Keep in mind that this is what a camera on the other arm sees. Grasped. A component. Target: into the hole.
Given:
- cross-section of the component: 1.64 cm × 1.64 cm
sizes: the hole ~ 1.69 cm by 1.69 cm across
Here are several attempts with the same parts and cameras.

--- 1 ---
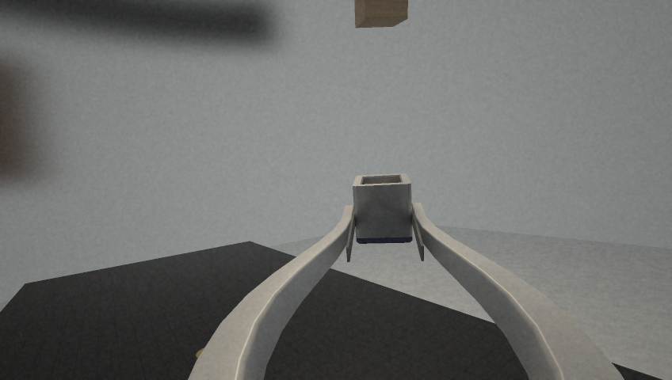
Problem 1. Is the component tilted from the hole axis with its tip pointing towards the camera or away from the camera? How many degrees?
Away, 4.7°
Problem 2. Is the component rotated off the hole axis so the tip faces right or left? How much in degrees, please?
Left, 1.8°
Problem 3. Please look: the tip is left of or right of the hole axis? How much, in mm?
Right, 2.3 mm
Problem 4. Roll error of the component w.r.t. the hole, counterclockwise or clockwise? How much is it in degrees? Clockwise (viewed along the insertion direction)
Counterclockwise, 16.3°
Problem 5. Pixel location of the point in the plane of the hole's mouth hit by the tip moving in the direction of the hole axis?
(386, 181)

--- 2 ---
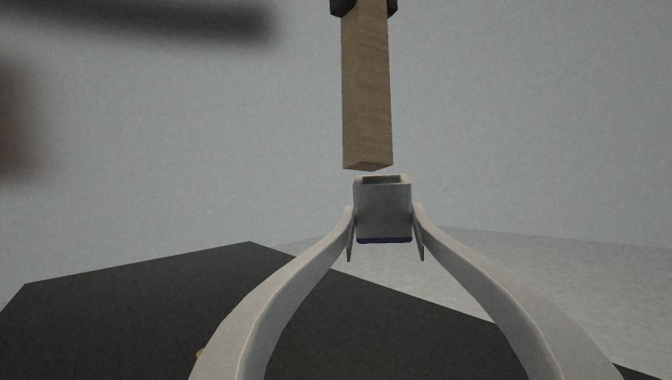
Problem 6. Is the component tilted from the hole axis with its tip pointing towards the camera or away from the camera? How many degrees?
Towards, 21.9°
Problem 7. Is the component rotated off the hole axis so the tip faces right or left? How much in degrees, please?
Left, 1.0°
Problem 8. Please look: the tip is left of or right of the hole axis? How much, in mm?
Left, 5.9 mm
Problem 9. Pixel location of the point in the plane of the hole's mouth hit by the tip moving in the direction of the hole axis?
(368, 179)

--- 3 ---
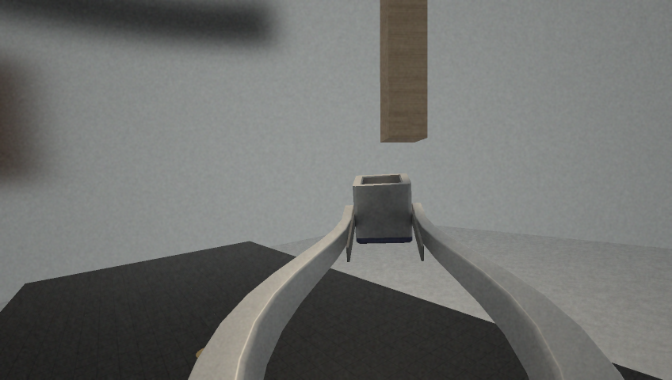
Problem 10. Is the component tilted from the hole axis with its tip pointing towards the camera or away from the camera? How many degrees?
Towards, 11.4°
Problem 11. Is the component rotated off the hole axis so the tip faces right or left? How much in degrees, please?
Left, 1.9°
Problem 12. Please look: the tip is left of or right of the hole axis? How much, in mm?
Right, 10.0 mm
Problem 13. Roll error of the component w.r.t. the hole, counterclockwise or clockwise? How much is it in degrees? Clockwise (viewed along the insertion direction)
Counterclockwise, 11.9°
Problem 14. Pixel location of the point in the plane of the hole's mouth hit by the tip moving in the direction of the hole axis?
(403, 177)

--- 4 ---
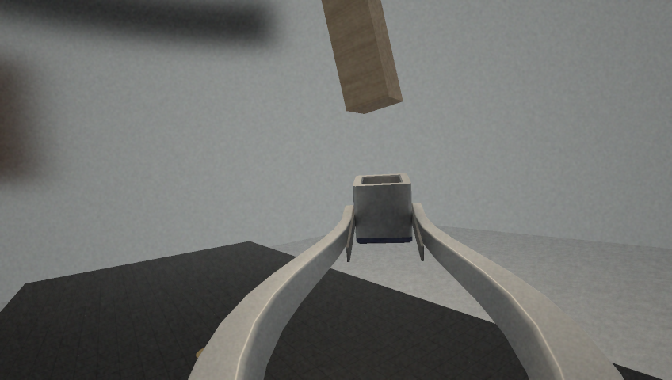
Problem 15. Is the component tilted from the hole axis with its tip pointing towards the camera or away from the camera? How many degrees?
Towards, 9.5°
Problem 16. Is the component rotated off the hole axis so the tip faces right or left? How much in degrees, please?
Right, 9.9°
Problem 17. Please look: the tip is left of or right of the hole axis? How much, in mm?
Left, 1.0 mm
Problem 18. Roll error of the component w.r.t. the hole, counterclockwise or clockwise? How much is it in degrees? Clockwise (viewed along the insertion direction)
Clockwise, 20.1°
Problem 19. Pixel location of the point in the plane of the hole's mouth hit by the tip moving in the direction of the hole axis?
(379, 189)

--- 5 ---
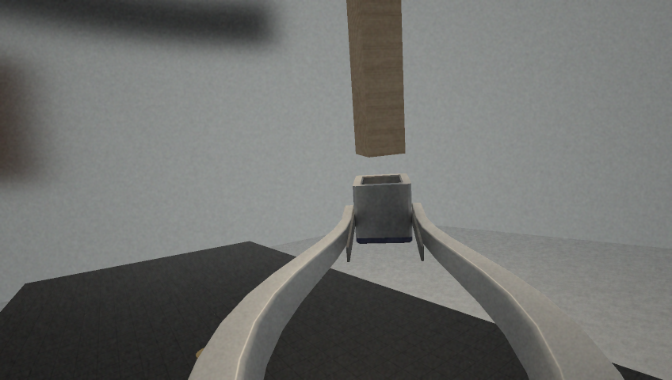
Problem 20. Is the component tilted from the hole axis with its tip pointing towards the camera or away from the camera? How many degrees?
0.0°
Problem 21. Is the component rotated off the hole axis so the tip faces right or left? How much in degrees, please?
0.0°
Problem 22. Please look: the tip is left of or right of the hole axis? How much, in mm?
Left, 0.3 mm
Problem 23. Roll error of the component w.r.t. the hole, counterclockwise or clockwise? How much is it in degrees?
Counterclockwise, 22.9°
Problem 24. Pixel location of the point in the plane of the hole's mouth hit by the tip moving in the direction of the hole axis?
(380, 180)

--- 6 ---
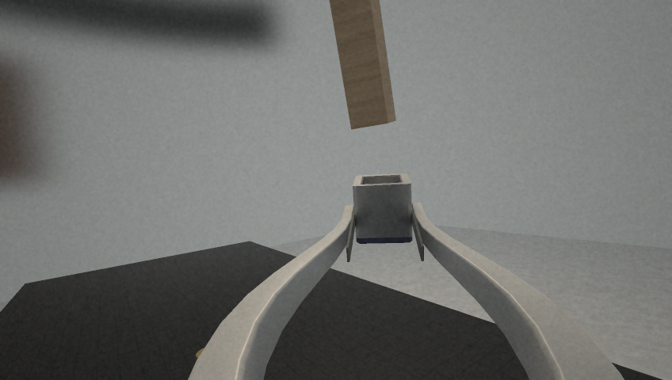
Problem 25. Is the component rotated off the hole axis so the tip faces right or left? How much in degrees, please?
Right, 6.0°
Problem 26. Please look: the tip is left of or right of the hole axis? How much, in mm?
Left, 2.0 mm
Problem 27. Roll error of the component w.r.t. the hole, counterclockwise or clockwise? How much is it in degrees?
Clockwise, 14.6°
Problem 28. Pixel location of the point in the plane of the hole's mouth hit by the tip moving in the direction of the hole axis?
(376, 178)
